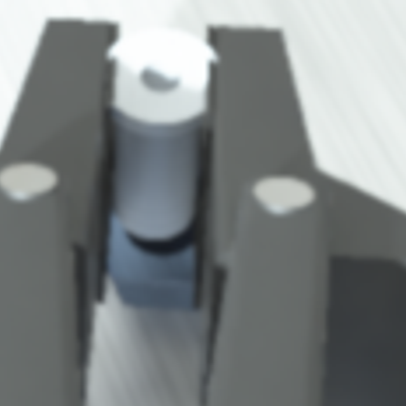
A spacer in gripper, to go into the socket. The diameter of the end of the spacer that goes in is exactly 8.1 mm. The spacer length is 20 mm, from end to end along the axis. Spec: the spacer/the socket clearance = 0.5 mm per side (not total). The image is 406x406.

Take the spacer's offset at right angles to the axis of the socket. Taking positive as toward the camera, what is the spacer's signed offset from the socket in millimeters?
+3 mm
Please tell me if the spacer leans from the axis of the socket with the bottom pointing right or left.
left
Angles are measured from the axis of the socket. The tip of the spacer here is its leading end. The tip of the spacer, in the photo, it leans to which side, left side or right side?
left
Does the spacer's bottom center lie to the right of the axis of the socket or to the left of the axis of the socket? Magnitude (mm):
left, 1 mm
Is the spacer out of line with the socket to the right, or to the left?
left
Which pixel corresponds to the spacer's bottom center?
(154, 205)
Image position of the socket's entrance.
(165, 219)
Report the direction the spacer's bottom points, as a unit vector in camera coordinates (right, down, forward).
[0.01, 0.57, 0.82]
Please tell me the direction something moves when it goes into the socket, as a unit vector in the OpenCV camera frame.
[0.20, 0.52, 0.83]
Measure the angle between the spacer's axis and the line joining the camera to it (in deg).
35 degrees
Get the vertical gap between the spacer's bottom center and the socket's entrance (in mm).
8 mm
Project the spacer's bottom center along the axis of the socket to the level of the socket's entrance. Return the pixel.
(165, 243)
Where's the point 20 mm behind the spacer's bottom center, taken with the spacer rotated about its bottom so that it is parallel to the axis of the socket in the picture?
(121, 89)
